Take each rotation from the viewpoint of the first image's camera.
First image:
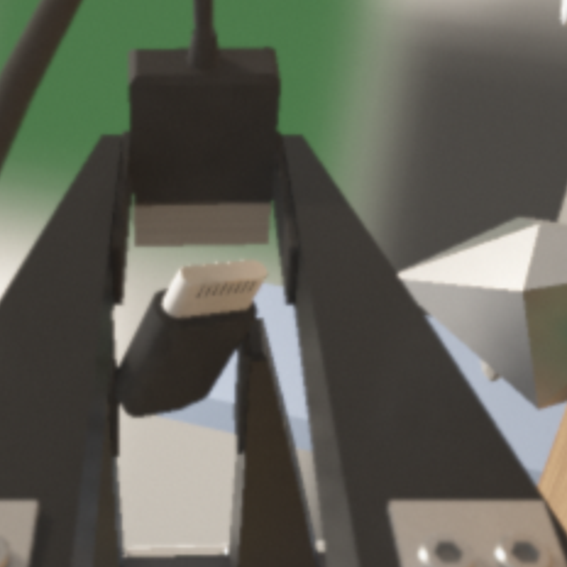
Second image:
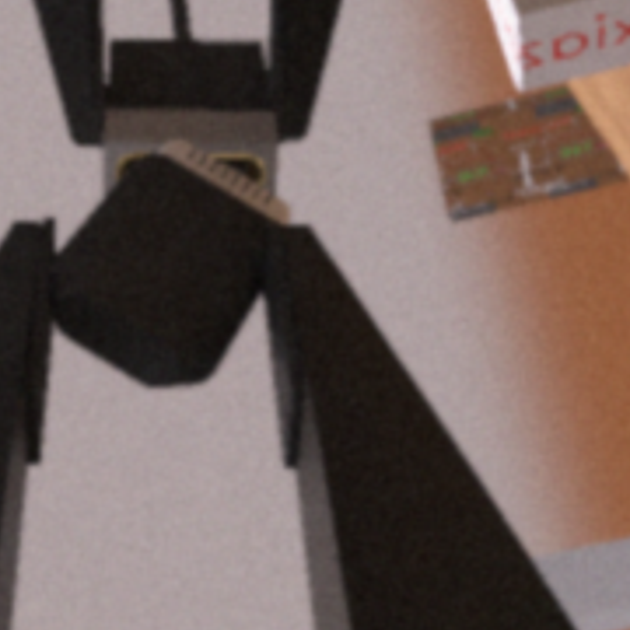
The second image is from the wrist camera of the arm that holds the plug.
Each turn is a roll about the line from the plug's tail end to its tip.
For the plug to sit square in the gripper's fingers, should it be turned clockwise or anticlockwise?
clockwise
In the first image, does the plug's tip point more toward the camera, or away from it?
toward
